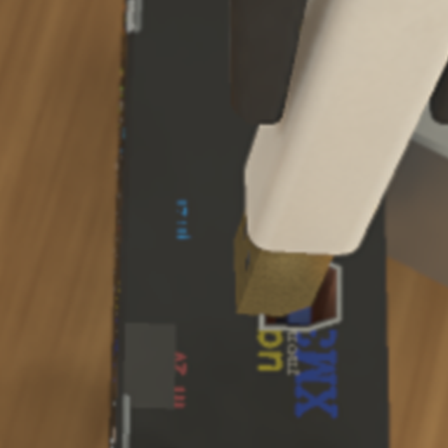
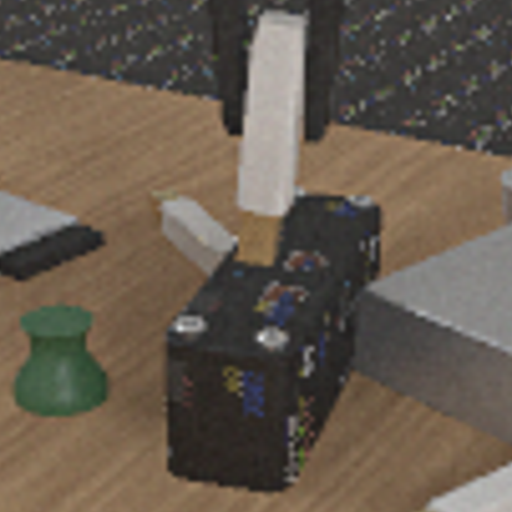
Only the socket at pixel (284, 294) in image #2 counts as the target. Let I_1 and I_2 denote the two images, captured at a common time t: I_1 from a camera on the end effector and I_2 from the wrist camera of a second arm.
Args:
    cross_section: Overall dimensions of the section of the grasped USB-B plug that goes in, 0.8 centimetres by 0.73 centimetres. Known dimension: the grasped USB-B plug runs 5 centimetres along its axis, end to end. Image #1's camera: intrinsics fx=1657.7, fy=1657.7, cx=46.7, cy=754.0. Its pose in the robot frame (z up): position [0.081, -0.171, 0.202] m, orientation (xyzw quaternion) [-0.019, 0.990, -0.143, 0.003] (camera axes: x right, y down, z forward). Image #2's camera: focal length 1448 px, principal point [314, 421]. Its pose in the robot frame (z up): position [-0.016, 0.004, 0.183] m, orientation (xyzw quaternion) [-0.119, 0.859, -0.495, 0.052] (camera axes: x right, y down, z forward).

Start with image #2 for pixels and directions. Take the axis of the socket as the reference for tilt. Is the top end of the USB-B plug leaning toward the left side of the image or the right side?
Right side
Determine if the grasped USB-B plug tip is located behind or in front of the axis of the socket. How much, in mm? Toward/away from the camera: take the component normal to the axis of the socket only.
In front, 4.0 mm
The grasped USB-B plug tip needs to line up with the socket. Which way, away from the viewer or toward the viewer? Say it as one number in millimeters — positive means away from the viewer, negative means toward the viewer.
4.0
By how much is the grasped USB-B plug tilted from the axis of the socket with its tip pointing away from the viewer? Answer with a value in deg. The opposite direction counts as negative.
2
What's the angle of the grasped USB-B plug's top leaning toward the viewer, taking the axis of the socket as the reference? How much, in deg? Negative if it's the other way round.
2
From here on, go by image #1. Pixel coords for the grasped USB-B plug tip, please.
[271, 280]
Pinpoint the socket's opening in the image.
[300, 292]
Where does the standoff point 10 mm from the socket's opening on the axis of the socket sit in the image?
[315, 236]
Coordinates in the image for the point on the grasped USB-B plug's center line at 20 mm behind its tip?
[323, 152]
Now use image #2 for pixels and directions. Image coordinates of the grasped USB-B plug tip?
[258, 257]
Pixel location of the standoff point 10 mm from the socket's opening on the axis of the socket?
[285, 252]
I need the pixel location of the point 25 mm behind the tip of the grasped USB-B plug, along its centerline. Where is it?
[270, 145]
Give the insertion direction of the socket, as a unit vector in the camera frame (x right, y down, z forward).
[-0.03, 0.86, 0.50]
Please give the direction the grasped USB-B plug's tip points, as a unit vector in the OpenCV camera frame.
[-0.12, 0.84, 0.52]
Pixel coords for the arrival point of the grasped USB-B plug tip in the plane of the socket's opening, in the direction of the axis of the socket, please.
[257, 302]
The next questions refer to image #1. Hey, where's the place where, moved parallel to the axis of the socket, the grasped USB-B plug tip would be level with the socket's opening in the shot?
[258, 336]
